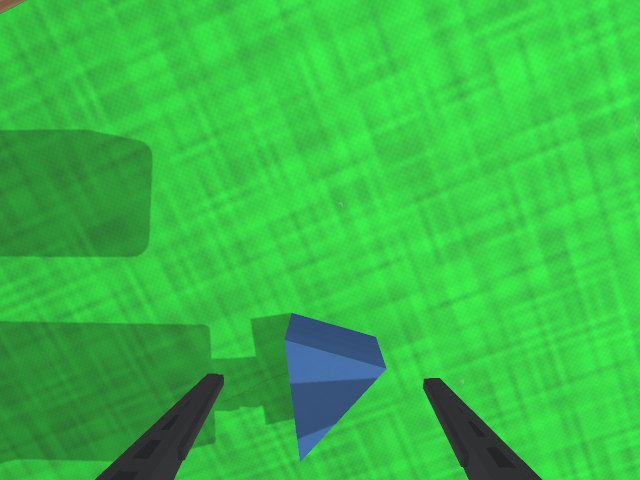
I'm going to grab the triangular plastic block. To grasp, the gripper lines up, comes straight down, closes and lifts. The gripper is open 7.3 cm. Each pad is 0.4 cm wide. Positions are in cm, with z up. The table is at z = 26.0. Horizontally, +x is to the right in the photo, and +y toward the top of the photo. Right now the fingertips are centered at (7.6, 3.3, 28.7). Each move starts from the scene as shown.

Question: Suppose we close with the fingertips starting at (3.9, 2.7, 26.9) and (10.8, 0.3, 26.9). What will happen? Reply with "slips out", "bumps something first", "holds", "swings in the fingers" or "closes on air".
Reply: holds

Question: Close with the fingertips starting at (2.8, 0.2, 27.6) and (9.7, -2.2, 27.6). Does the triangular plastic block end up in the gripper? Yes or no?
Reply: No

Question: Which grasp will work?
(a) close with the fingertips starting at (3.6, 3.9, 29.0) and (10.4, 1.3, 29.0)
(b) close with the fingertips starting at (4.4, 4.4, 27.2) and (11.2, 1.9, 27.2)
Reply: (b)

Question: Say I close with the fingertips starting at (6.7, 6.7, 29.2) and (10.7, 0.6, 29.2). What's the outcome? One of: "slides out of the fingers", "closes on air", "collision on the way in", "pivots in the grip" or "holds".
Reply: closes on air

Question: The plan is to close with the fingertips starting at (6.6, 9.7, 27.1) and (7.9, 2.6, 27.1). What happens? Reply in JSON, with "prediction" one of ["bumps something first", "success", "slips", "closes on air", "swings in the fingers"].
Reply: {"prediction": "bumps something first"}

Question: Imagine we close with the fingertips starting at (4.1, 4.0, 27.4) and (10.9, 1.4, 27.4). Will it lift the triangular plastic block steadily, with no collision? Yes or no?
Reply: Yes

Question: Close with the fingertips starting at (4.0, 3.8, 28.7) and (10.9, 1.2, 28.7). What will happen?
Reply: A finger catches its edge, and pushes it aside.

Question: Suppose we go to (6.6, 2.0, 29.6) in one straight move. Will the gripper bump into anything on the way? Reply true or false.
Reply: false

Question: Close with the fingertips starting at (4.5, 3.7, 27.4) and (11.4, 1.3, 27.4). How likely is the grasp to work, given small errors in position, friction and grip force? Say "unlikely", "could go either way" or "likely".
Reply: likely

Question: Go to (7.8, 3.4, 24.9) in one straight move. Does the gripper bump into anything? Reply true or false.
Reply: true

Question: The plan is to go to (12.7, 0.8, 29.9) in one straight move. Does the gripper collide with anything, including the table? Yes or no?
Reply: No
